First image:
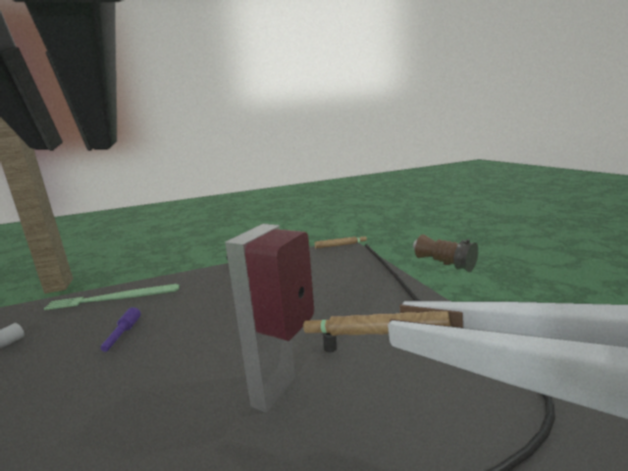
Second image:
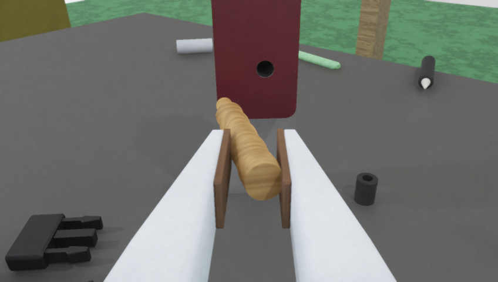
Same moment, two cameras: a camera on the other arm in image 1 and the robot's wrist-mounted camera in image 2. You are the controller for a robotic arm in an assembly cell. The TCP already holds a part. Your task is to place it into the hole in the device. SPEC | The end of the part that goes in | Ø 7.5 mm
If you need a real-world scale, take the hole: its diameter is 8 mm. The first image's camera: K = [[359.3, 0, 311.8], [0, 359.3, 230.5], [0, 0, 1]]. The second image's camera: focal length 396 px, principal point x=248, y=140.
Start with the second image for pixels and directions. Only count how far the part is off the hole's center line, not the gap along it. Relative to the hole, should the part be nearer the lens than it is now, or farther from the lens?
Nearer
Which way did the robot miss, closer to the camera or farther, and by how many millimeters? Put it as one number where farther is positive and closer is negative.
+11.9 mm
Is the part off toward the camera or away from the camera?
away from the camera
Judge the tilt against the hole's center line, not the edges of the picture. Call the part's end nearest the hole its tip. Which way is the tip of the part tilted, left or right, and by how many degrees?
Left, 10 degrees
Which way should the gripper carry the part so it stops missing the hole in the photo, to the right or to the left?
It should carry it to the right.
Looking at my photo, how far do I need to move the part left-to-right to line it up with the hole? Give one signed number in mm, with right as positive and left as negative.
+19.5 mm
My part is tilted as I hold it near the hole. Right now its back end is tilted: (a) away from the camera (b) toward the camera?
b
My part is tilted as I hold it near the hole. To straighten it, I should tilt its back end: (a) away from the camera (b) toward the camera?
a
